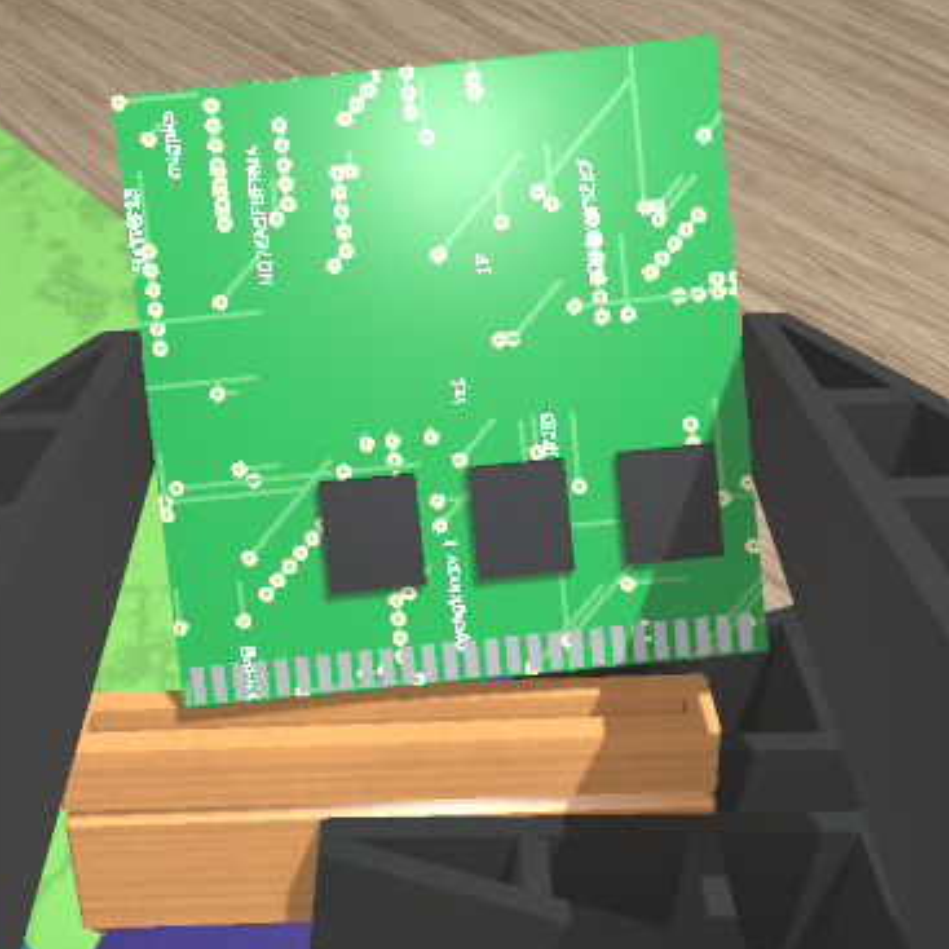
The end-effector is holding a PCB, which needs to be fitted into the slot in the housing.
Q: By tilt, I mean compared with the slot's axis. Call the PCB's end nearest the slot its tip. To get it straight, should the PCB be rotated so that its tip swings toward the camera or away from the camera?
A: Away from the camera

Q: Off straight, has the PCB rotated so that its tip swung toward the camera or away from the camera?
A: Toward the camera
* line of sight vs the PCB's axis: 69°

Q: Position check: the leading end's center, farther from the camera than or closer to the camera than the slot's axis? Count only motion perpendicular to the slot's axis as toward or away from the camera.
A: farther

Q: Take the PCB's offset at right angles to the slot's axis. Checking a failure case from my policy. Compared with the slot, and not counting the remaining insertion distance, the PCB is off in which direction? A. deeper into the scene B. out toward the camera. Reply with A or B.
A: A
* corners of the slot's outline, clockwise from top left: (92, 710), (683, 692), (689, 714), (85, 732)
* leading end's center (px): (475, 677)
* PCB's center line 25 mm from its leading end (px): (449, 420)
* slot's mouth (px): (388, 712)
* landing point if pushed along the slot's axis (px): (476, 702)
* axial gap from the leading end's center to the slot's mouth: 3 mm

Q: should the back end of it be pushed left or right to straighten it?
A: right

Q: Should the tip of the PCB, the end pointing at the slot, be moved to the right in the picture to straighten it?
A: No
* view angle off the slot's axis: 49°
